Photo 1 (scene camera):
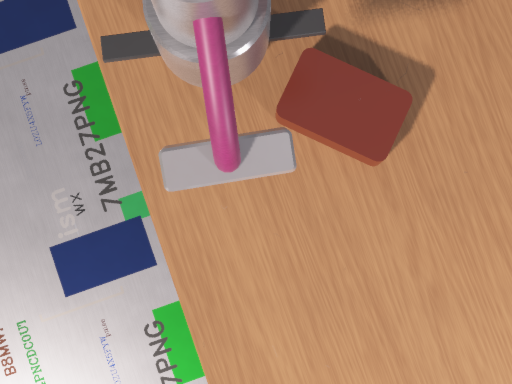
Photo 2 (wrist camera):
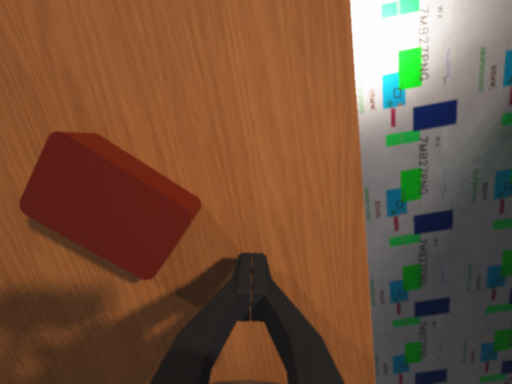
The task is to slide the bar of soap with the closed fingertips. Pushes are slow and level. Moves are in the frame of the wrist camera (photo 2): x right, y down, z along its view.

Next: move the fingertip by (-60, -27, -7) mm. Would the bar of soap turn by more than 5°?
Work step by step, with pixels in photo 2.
The push goes from (252, 264) to (155, 224).
In photo 2, it goes mostly left.
The center of mass is at (119, 205).
The push's line passes through the center of mass.
Pushing left, through the center of mass, slides it with almost no turn.
Answer: No.

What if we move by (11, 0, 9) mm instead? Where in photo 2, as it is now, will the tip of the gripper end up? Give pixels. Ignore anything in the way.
(268, 260)

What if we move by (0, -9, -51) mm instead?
(249, 283)

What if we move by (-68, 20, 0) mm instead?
(147, 294)

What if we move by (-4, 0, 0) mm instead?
(246, 264)
